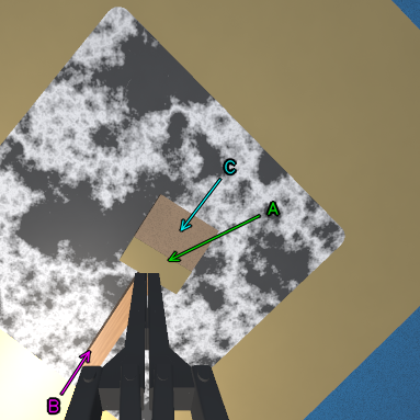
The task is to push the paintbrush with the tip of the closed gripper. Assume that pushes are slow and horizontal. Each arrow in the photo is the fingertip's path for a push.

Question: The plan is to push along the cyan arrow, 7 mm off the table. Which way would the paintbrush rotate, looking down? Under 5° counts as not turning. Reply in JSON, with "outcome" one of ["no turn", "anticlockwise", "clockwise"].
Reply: {"outcome": "no turn"}
